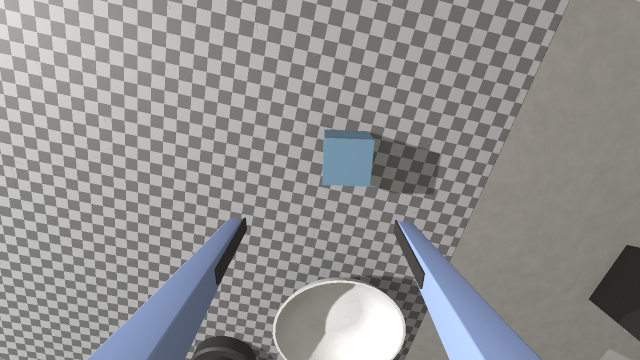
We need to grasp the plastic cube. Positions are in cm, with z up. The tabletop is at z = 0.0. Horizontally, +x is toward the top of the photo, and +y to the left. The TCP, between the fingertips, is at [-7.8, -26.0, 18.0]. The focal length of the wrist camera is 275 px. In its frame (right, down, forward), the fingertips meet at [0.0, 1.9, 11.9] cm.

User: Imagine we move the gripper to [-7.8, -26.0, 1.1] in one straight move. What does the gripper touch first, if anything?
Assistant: The plastic cube
